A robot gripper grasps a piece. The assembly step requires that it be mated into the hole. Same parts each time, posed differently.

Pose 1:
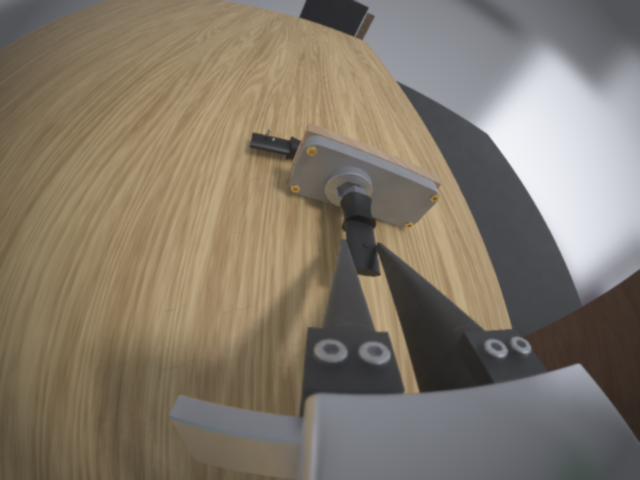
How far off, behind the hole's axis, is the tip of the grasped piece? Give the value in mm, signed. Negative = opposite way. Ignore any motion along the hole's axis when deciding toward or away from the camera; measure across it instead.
0.9

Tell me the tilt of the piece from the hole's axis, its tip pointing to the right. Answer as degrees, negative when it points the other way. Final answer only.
-3

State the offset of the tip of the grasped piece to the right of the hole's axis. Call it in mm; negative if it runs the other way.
3.9
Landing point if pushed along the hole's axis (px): (354, 192)

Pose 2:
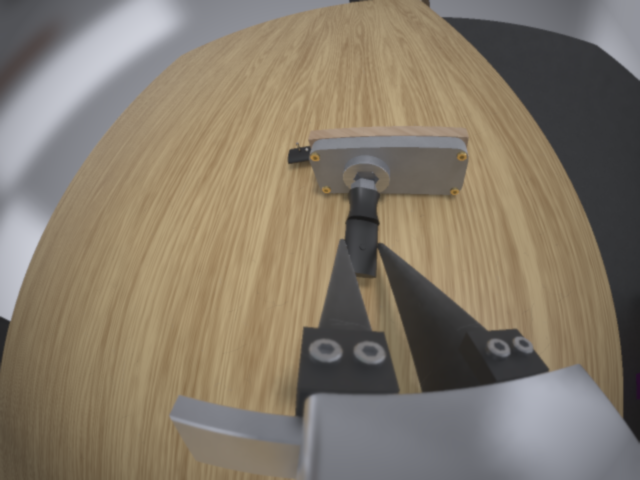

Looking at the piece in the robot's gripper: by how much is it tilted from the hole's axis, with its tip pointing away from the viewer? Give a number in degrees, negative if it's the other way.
-4

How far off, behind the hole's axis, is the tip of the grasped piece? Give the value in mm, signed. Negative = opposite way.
-3.8

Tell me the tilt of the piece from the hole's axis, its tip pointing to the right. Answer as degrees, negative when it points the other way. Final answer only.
-3

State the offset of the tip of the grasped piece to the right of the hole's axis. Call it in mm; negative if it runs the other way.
-0.9
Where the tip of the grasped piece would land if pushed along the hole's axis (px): (365, 175)

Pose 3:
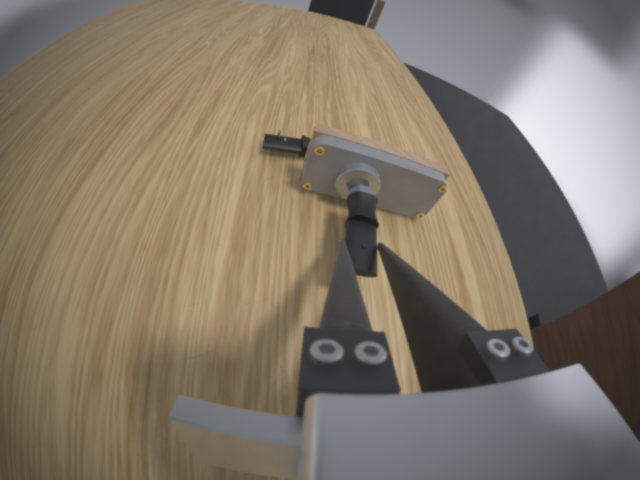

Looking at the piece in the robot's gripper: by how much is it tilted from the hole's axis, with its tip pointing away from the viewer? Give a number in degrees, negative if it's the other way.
1

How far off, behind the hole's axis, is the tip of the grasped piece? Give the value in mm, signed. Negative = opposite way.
-3.6

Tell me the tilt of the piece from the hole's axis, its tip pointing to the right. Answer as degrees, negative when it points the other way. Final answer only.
2

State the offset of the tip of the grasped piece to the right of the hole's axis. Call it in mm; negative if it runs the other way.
2.6
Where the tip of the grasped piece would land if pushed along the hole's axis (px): (361, 182)

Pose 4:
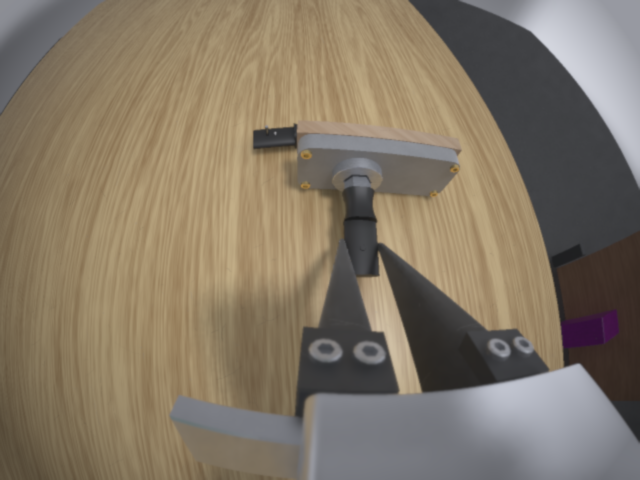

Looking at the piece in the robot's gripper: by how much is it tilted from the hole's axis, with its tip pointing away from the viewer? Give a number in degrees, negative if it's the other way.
0

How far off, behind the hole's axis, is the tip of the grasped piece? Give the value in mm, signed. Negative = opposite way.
0.1

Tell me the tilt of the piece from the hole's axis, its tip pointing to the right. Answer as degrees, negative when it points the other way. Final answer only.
0

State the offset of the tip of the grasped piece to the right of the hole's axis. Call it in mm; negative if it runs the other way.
0.0
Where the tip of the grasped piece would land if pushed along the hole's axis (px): (357, 181)

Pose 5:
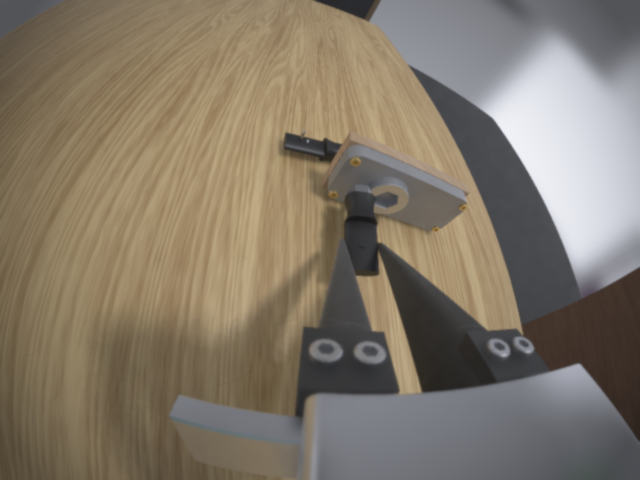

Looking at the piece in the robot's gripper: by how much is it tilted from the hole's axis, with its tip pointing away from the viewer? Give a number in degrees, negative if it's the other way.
2

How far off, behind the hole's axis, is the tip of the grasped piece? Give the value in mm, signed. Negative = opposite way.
-11.1

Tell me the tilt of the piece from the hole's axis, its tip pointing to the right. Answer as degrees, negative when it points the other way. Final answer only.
0

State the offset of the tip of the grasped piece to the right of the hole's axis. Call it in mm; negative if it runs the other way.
-17.8
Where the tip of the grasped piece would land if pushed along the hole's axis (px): (359, 191)

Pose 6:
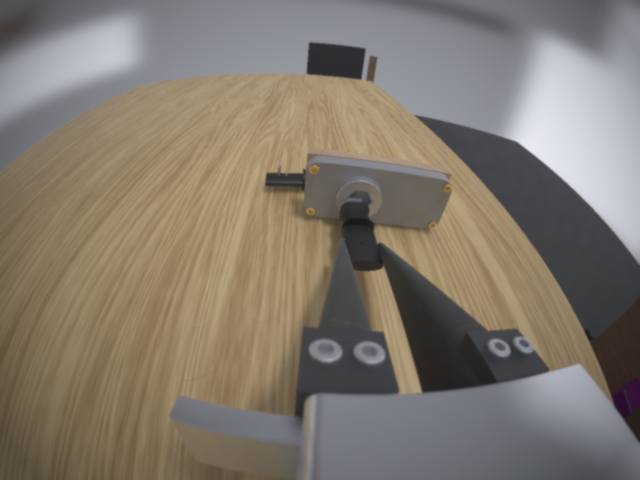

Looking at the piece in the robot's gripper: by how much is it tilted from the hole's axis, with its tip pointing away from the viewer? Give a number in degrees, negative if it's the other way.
4

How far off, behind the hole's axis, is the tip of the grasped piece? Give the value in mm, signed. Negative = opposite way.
3.8

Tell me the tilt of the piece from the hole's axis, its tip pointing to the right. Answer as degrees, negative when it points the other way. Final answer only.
-4

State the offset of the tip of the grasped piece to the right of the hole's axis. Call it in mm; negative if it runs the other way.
-4.7
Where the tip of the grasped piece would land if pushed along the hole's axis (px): (353, 206)
